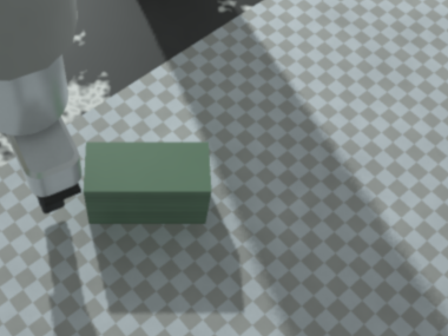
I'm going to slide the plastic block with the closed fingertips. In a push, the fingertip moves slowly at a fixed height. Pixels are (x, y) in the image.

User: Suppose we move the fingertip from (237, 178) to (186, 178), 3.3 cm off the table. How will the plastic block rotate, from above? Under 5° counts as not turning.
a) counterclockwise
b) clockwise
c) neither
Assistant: c

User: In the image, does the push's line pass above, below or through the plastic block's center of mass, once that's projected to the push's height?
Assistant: Through it

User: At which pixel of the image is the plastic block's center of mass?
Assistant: (147, 184)
